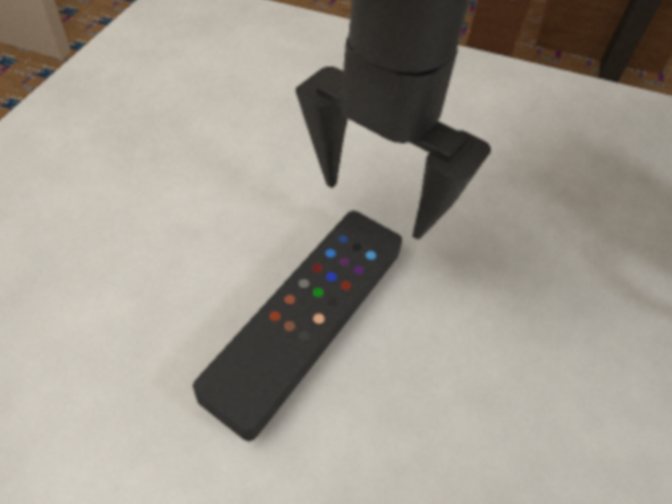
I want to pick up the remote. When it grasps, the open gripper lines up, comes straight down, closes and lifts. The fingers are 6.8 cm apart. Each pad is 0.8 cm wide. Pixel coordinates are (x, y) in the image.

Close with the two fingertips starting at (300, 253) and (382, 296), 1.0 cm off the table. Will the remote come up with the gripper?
Yes
